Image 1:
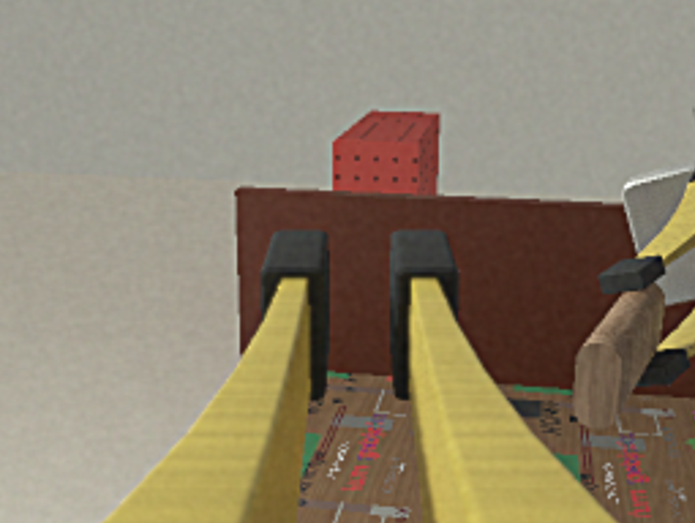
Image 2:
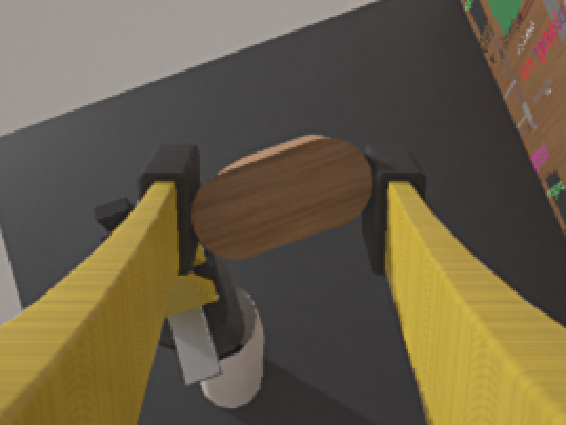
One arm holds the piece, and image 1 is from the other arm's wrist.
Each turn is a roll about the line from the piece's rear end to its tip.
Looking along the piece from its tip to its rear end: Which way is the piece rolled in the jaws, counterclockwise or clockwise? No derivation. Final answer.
clockwise

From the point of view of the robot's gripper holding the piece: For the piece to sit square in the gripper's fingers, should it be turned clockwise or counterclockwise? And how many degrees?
clockwise, 20 degrees
